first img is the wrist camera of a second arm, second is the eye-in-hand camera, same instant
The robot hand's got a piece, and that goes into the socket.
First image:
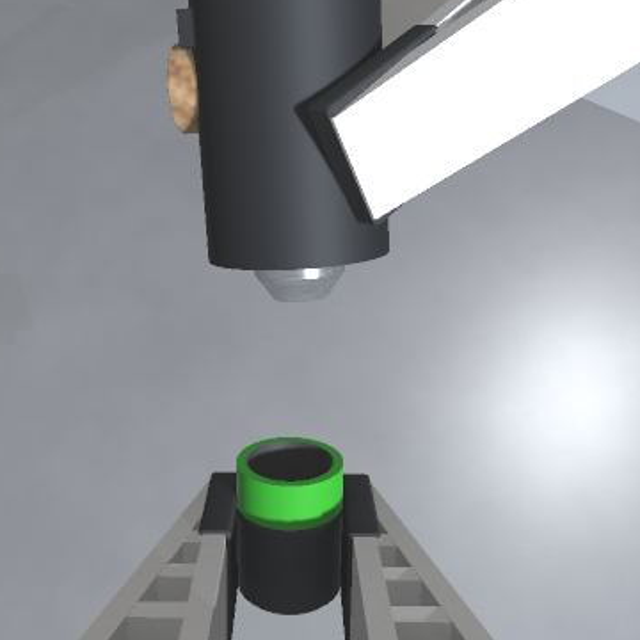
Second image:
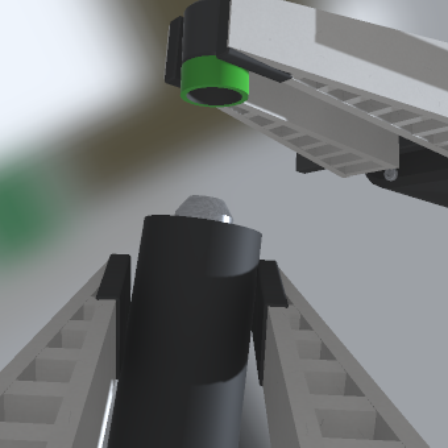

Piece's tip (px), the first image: [301, 296]
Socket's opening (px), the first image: [289, 460]
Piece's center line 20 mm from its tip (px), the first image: [293, 168]
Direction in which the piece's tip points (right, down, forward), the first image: [0.06, 0.98, 0.20]
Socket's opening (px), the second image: [214, 96]
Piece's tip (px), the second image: [206, 199]
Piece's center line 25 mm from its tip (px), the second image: [192, 305]
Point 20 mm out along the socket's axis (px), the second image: [211, 172]
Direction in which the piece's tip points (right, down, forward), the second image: [0.15, -0.95, 0.26]
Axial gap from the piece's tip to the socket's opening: 27.2 mm
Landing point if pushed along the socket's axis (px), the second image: [210, 92]
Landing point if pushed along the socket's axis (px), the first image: [299, 453]
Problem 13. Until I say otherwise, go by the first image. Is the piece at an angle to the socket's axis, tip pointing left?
No
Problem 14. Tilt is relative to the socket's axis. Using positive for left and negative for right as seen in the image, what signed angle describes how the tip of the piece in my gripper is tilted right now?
-4°
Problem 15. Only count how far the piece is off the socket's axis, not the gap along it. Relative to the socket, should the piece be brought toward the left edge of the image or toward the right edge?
It should be brought toward the left edge.
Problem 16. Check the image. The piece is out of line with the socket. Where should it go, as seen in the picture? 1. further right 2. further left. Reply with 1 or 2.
2
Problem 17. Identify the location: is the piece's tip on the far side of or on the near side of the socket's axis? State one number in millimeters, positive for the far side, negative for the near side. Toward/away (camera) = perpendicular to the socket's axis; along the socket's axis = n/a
2.6
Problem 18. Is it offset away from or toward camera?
Away
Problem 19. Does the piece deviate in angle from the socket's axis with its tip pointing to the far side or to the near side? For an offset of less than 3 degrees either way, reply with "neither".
Near side
